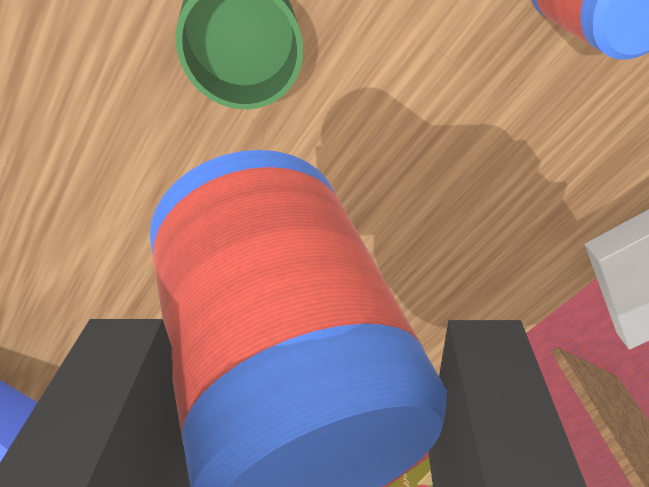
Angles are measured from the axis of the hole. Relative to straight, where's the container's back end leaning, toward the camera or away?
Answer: It's leaning away from the camera.

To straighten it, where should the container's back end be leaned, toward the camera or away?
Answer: It should be leaned toward the camera.

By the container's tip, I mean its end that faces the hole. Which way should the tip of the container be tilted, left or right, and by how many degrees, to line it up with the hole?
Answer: Right, 11 degrees
